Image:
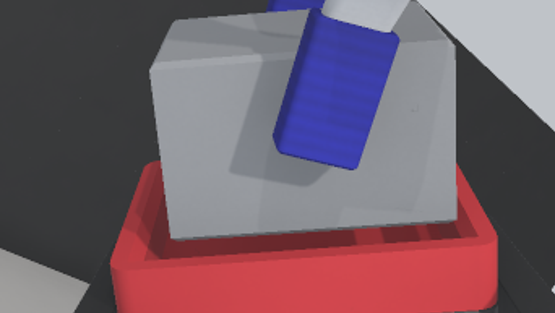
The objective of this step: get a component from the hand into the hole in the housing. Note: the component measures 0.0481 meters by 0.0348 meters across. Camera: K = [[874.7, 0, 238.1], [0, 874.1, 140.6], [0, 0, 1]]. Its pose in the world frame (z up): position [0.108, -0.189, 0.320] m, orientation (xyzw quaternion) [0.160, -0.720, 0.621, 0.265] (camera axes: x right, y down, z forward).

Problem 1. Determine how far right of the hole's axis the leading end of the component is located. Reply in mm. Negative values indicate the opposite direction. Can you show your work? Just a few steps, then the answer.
Leading end at (308, 193), hole at (296, 196)
Gap along the axis ≈ 1.1 mm
Pushed straight in, it lands at (308, 199)
Its miss has a component of 11.6 px right
Scale that way ≈ 5.3 px/mm
Offset = 11.6 / 5.3 = 2.2 mm
=> 2.2

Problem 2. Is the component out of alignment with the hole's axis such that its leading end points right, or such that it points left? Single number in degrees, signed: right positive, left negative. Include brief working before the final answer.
Leading end at (308, 193)
30 mm back along its center line: (297, 37)
If it were straight, that would be at (296, 37)
The difference has a component of 1.1 px right
At about 5.69 px/mm, that's 1.1 / 5.69 = 0.2 mm
Its tail end leans asin(0.2 / 30) = 0° that way
=> 0

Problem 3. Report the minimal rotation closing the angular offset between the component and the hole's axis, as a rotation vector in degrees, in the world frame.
[0, 0, 0]

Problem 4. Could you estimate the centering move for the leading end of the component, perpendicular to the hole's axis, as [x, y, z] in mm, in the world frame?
[1.6, -2.2, -1.0]

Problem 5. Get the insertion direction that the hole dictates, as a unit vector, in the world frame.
[-0.66, -0.15, -0.73]

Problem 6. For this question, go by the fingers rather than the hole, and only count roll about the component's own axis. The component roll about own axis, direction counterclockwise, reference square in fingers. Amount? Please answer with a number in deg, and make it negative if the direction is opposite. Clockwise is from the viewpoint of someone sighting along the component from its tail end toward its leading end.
-6

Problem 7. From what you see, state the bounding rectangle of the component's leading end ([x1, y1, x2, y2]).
[177, 154, 449, 240]

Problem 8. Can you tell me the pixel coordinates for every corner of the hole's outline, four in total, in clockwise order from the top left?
(166, 167), (422, 147), (463, 232), (140, 255)

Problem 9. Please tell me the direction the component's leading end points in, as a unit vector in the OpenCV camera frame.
[0.09, 0.94, 0.33]

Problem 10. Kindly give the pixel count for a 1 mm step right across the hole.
5.3
